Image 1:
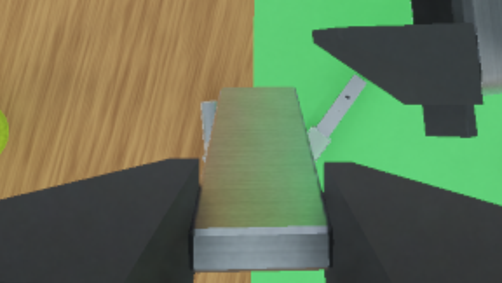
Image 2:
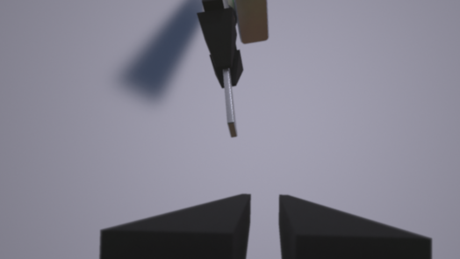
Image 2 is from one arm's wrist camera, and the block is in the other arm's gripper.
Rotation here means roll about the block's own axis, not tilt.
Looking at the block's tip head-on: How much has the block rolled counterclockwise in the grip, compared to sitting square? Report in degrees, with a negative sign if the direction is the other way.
-2.3
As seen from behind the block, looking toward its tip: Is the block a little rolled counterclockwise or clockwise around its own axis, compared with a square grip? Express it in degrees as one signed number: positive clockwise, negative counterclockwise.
-2.3
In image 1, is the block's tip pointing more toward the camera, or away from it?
Away
